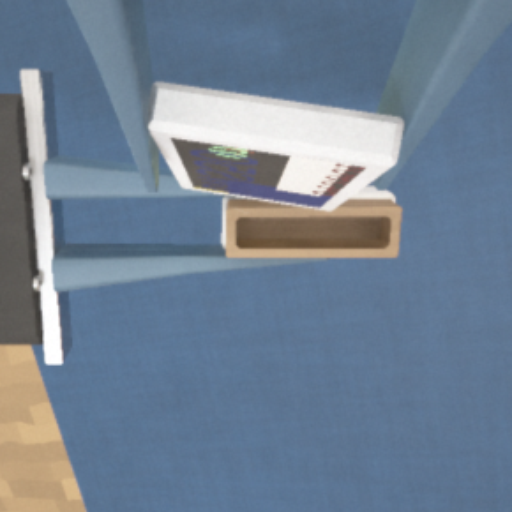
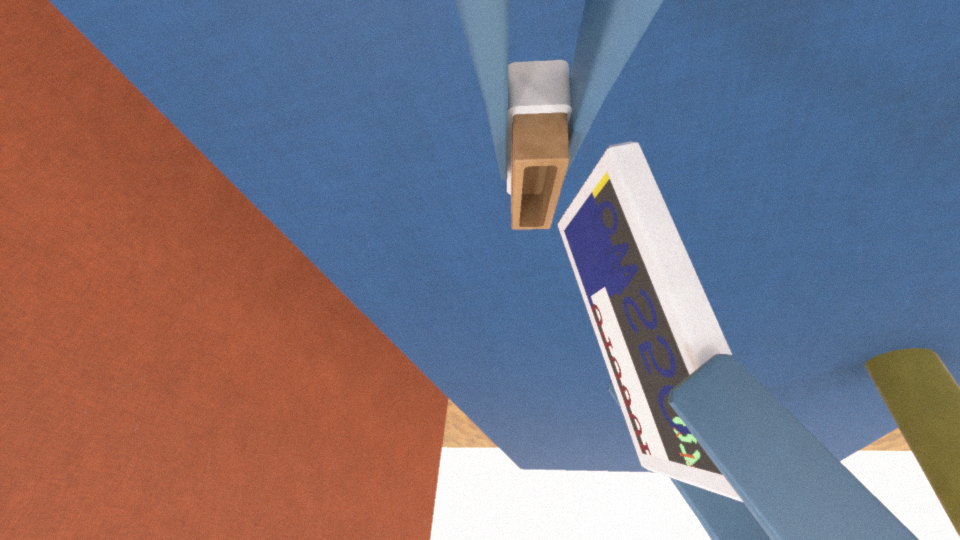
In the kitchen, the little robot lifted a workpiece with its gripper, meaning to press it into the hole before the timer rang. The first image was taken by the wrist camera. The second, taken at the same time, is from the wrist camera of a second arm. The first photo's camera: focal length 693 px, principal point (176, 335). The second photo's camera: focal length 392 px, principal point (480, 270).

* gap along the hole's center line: 3.5 mm
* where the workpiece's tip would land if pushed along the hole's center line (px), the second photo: (588, 175)
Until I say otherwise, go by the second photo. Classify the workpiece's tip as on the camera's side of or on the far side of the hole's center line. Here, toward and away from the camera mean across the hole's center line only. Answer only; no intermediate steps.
camera's side
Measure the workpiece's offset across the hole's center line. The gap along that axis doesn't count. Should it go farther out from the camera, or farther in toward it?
Farther out from the camera, 13.2 mm.
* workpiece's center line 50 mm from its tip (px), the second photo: (657, 364)
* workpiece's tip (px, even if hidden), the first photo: (258, 185)
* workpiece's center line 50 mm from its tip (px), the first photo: (266, 151)
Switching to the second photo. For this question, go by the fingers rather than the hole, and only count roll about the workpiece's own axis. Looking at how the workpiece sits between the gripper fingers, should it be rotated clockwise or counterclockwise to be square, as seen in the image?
Counterclockwise
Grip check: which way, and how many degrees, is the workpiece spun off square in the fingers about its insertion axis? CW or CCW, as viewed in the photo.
CW 10°
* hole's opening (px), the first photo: (312, 232)
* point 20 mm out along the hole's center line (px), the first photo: (320, 247)
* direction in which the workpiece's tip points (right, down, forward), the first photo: [0.09, -0.08, 0.99]
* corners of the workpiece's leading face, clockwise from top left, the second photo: (609, 144), (630, 141), (575, 216), (560, 219)
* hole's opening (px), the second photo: (535, 201)
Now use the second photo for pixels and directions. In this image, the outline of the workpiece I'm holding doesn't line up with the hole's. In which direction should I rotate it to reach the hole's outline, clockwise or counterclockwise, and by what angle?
Counterclockwise, 9°.
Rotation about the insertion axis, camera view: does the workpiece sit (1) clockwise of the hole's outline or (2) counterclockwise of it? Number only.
1
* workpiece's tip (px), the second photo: (589, 186)
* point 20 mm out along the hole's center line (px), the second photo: (537, 260)
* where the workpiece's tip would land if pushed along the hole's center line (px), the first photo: (258, 183)
